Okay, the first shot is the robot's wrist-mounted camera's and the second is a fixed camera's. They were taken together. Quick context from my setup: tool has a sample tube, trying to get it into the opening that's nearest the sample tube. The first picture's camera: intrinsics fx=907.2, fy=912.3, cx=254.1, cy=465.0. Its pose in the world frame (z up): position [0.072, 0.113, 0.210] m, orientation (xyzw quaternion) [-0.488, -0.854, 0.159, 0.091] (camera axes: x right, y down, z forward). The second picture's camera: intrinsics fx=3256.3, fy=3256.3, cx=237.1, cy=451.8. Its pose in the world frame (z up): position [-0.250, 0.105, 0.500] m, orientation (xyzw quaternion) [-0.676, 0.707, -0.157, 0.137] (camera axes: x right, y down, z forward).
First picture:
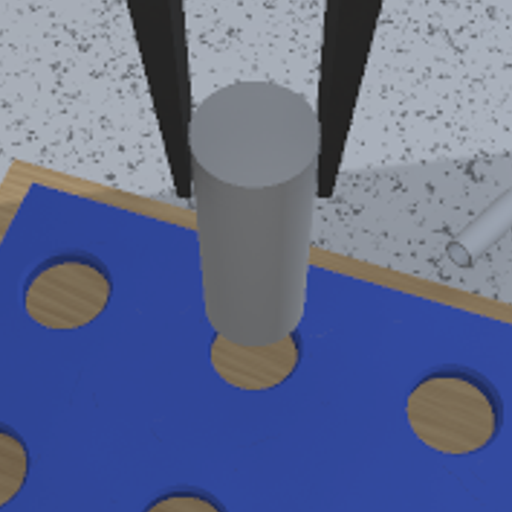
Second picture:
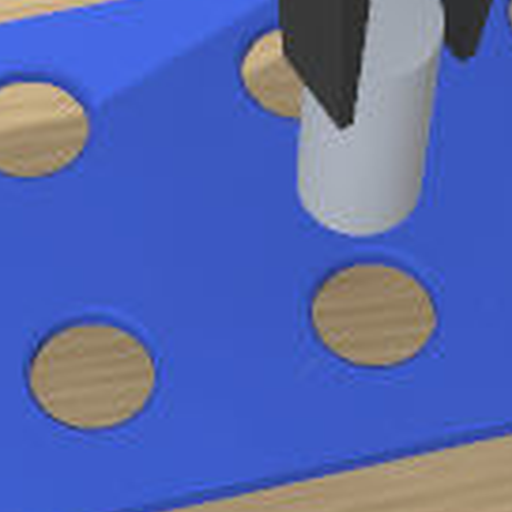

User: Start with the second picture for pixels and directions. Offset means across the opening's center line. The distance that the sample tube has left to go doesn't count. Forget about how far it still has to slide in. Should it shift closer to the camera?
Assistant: Yes

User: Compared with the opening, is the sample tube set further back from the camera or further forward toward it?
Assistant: Further back

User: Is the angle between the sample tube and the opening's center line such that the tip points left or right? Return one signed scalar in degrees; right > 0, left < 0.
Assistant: 0
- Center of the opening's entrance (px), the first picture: (253, 347)
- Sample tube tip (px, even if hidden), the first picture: (254, 305)
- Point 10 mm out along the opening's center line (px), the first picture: (253, 325)
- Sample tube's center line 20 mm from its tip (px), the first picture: (254, 245)
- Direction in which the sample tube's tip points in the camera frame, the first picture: [0.00, 0.36, 0.93]
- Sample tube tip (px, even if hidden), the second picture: (358, 183)
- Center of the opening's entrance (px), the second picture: (374, 306)
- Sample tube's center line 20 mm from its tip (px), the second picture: (365, 119)
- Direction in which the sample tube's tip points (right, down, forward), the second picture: [-0.02, 0.41, 0.91]
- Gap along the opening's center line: 31 mm
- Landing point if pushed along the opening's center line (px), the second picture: (348, 273)
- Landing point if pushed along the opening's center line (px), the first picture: (254, 376)
